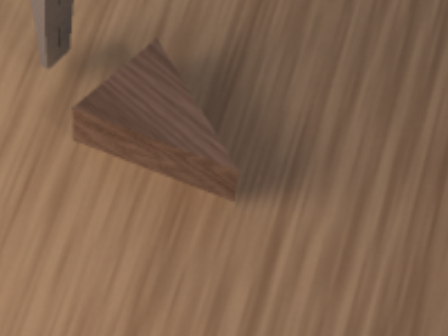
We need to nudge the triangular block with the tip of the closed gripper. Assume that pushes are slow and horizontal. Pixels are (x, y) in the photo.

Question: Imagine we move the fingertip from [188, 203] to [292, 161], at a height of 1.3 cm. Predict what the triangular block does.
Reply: It slides, and turns counterclockwise by about 15° (seen from above).
